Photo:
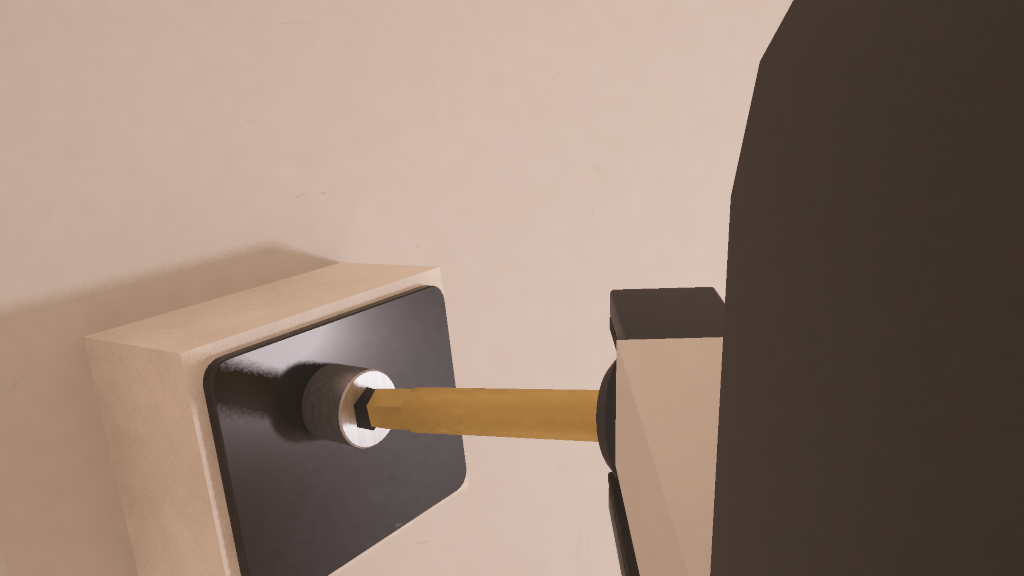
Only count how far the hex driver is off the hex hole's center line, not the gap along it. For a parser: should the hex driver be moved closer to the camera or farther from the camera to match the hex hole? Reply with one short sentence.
It should be moved closer to the camera.
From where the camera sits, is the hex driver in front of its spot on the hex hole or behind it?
behind
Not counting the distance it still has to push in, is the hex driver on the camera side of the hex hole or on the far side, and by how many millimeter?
On the far side, 0.6 mm.
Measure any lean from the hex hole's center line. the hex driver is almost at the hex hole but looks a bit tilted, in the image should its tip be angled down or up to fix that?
its tip should be angled up.
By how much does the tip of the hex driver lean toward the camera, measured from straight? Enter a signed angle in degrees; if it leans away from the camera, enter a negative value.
4°
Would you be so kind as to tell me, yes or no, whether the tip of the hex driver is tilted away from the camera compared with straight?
No
